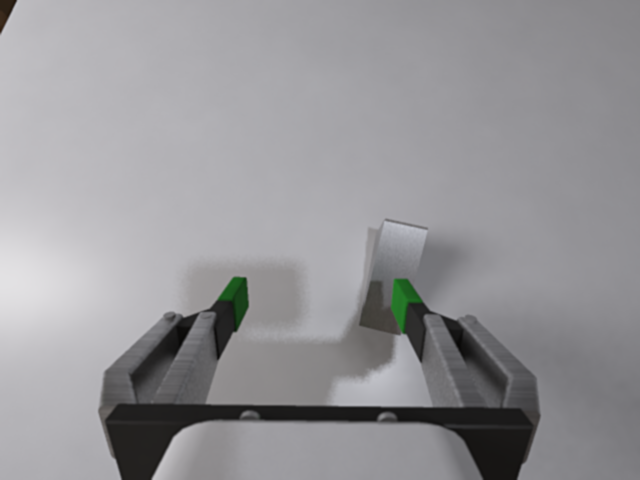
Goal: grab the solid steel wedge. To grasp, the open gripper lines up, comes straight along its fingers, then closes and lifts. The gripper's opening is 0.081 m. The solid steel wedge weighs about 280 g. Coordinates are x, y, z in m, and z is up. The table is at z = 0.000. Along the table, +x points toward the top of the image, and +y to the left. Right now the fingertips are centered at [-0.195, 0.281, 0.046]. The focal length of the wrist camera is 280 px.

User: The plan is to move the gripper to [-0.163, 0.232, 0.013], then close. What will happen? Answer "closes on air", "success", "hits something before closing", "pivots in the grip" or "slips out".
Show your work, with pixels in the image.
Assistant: Open fingertips: [332, 254] and [446, 255]
Their height above the table: 0.013 m
Way in: clear.
The fingers overlap it by 0.014 m from their tips.
Width at the pads: 0.032 m
Once gripped, the pads press on it head-on.
Weight: about 280 g
Center of mass: [392, 266]
The pads can hold that.
Answer: success
